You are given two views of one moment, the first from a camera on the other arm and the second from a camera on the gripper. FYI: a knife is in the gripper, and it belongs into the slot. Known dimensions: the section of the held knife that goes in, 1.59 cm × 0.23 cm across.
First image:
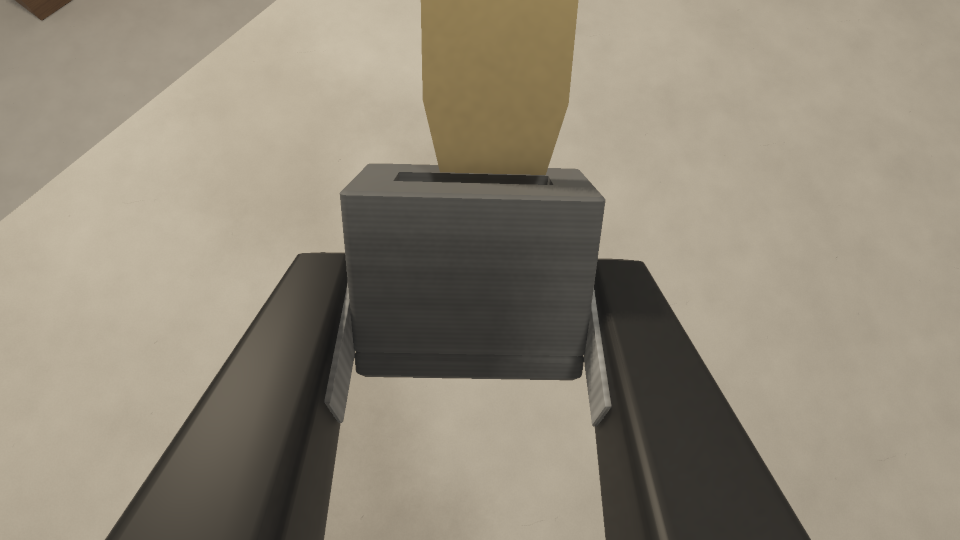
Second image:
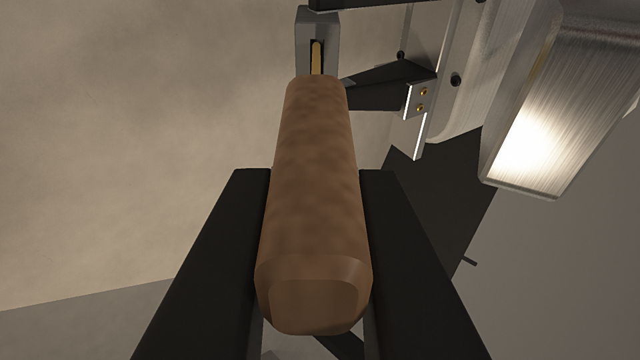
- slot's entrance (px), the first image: (473, 178)
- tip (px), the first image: (492, 172)
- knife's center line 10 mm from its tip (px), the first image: (496, 81)
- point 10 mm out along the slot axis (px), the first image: (475, 88)
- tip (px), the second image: (316, 61)
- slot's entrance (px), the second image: (316, 67)
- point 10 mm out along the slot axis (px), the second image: (316, 79)
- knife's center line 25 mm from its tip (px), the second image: (315, 94)
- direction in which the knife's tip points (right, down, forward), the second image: [-0.01, -0.64, 0.76]
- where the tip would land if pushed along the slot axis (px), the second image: (316, 60)
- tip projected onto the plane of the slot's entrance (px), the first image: (492, 178)
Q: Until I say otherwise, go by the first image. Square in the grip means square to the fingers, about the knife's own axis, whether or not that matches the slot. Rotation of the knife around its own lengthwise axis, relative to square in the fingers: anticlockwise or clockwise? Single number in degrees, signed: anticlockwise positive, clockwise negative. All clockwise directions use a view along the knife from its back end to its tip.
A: 0
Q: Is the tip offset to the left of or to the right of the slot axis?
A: right
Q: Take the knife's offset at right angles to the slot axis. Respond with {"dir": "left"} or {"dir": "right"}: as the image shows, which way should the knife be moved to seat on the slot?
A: {"dir": "left"}
